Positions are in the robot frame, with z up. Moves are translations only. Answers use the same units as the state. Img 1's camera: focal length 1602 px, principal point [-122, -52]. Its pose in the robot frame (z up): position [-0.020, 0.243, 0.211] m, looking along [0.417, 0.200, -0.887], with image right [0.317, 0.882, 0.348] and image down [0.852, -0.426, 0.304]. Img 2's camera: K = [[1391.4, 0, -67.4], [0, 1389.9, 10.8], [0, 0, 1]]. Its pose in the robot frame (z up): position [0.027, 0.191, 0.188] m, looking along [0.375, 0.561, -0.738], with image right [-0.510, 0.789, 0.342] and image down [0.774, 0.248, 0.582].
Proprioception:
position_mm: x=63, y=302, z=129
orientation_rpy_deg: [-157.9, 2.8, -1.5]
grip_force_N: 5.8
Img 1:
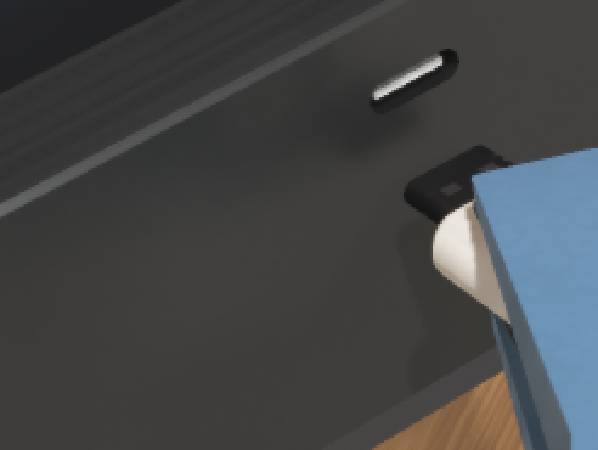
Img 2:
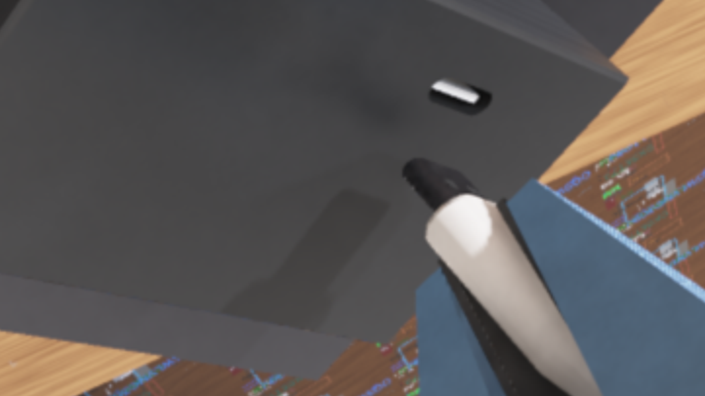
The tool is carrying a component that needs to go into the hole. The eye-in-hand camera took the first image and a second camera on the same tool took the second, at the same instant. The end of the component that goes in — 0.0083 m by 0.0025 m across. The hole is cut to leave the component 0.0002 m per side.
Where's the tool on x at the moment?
63 mm
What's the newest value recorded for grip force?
5.8 N
